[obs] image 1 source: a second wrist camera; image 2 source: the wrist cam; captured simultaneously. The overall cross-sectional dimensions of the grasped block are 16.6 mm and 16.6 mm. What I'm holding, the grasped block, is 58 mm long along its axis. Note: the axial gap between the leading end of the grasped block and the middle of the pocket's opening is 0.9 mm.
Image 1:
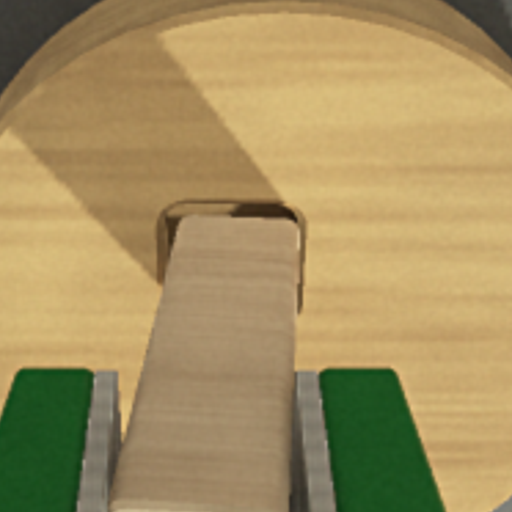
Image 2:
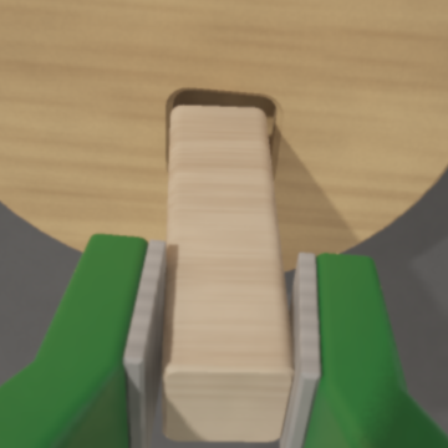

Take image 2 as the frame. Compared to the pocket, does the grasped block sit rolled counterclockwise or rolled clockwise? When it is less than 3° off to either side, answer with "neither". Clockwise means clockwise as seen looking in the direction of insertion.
neither

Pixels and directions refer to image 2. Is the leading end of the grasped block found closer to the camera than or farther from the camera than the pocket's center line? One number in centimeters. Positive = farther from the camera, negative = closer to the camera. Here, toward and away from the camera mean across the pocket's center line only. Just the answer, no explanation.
+0.03

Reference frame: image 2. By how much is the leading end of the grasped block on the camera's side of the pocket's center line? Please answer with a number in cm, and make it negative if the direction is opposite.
-0.03

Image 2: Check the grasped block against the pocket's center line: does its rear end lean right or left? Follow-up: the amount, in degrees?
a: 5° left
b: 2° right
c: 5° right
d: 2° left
c

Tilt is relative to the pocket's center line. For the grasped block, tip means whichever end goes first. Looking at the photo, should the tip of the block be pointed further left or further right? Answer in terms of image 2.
It should be pointed further right.
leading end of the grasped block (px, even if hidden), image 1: x=238, y=268
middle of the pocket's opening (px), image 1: x=230, y=267
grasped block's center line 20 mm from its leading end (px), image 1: x=227, y=348
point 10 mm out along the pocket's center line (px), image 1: x=232, y=304
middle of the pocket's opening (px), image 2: x=222, y=142
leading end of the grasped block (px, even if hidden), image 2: x=216, y=145
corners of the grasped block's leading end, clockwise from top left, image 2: x=174, y=106, x=263, y=109, x=255, y=181, x=173, y=179
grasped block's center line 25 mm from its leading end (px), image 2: x=220, y=238
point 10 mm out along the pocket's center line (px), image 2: x=218, y=175
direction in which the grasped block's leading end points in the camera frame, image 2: [-0.03, -0.76, 0.65]
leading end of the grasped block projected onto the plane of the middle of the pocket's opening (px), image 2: x=217, y=142
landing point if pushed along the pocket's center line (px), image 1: x=237, y=265

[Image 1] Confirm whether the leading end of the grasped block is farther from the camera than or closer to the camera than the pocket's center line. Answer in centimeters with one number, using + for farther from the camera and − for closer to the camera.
-0.02

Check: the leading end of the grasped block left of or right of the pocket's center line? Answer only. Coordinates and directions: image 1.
right

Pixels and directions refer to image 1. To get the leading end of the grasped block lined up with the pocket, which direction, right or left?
left
